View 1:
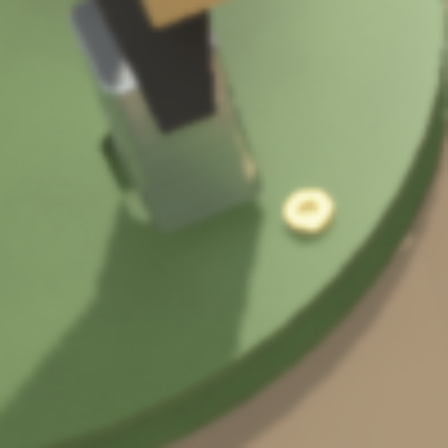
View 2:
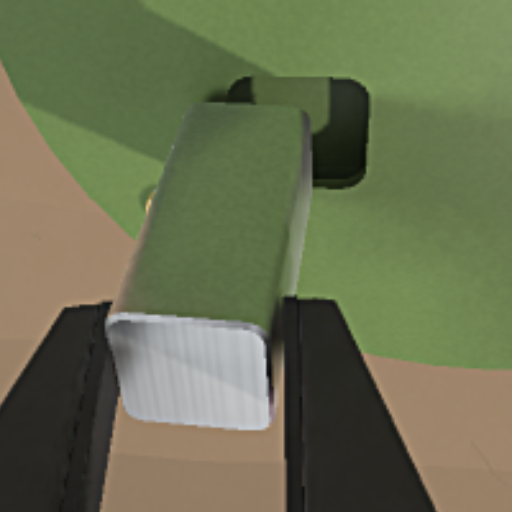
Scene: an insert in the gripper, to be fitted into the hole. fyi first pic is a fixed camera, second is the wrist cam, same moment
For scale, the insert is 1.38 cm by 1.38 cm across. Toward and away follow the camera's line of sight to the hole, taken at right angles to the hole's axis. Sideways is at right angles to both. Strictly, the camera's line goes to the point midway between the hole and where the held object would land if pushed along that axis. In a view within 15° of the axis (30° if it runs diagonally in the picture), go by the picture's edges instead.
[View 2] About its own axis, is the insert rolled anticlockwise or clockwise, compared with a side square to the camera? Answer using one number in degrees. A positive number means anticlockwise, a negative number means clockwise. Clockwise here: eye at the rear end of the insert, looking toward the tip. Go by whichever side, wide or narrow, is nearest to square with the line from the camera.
+15
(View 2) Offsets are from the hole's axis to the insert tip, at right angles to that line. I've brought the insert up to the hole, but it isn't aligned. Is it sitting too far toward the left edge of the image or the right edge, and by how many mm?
The left edge, 5 mm
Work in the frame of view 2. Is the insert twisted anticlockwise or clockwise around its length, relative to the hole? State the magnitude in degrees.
1° anticlockwise
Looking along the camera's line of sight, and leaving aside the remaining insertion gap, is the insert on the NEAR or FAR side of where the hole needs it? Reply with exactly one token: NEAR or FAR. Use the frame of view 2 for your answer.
FAR
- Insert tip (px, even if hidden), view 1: (192, 173)
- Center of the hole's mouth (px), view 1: (178, 158)
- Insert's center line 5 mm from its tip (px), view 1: (185, 151)
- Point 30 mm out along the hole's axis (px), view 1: (125, 3)
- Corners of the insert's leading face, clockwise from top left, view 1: (121, 154), (224, 112), (264, 193), (161, 235)
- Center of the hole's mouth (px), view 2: (298, 134)
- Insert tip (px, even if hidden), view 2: (250, 153)
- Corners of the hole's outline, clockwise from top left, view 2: (225, 75), (371, 78), (365, 189), (232, 186)
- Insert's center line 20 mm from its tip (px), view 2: (216, 282)
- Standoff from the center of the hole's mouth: 3 mm
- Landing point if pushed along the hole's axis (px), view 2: (252, 138)
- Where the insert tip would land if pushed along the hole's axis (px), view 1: (197, 187)
